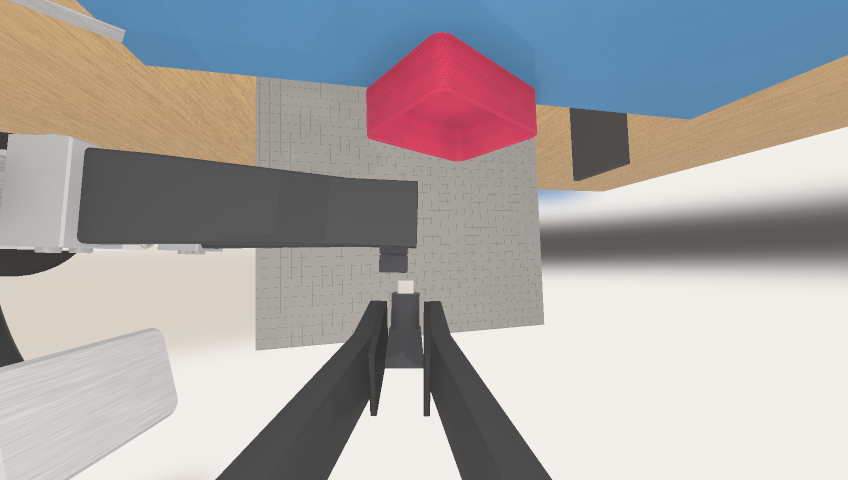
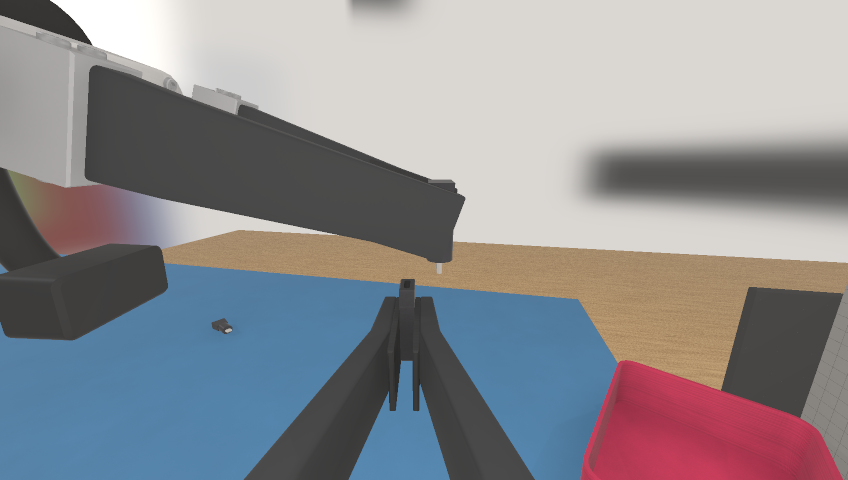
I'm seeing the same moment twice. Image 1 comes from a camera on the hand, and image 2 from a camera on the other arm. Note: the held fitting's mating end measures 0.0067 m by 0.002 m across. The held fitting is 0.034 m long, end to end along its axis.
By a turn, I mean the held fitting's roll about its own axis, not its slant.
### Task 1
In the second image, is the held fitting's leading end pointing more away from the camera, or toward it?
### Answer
away
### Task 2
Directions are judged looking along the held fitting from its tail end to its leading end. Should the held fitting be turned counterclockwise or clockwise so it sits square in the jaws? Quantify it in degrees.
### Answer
0.0 deg
